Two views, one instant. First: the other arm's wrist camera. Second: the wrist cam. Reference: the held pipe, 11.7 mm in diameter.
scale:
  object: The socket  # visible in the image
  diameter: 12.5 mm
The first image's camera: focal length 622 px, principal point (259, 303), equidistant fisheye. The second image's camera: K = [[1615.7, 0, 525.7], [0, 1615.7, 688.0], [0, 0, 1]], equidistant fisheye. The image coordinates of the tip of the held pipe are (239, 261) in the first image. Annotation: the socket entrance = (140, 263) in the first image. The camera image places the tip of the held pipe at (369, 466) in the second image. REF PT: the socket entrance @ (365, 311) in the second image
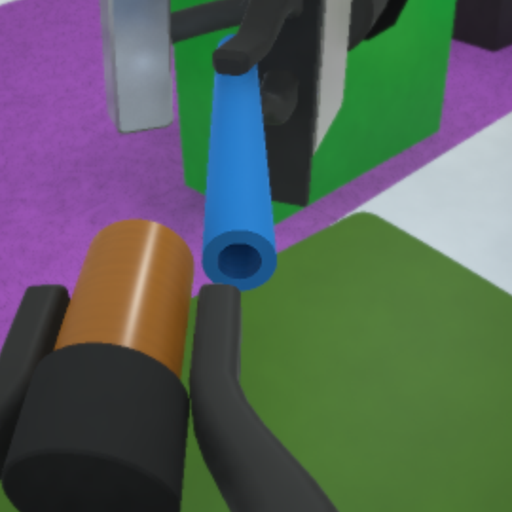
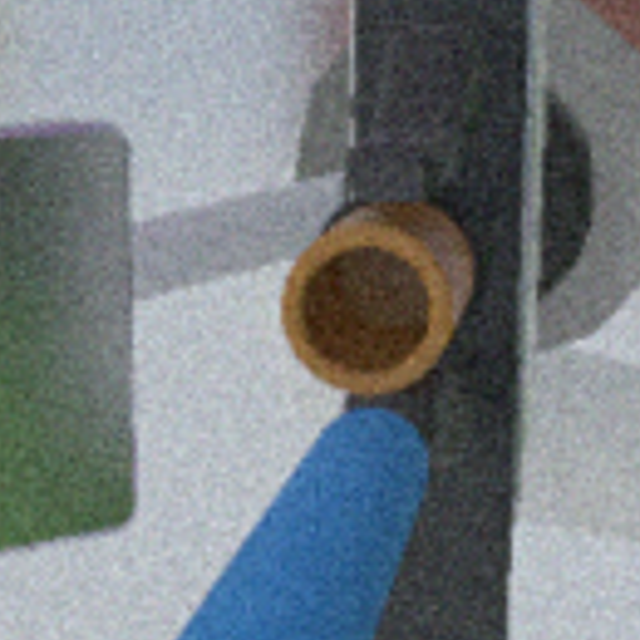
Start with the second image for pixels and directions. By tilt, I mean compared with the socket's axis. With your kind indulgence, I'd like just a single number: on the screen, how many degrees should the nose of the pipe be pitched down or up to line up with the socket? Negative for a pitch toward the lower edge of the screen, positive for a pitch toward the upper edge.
+2°
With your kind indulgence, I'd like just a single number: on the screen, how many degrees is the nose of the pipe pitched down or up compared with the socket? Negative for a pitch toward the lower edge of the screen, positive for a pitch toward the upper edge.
-2°
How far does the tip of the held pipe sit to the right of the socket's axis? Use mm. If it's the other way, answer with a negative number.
0.1
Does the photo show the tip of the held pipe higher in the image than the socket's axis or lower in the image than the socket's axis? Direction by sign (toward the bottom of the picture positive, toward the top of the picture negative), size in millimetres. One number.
15.2
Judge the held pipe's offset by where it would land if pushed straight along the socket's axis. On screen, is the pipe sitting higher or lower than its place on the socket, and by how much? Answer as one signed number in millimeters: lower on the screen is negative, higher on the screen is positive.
-15.2 mm
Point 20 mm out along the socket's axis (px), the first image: (157, 195)
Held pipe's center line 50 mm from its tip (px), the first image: (237, 128)
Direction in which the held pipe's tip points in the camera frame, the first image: [0.04, 0.65, -0.76]
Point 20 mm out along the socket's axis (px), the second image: (334, 349)
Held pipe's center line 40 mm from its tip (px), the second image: (307, 586)
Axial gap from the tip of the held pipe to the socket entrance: 1.1 mm
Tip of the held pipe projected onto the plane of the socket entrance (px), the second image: (371, 463)
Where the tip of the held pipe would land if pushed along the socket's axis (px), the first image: (239, 266)
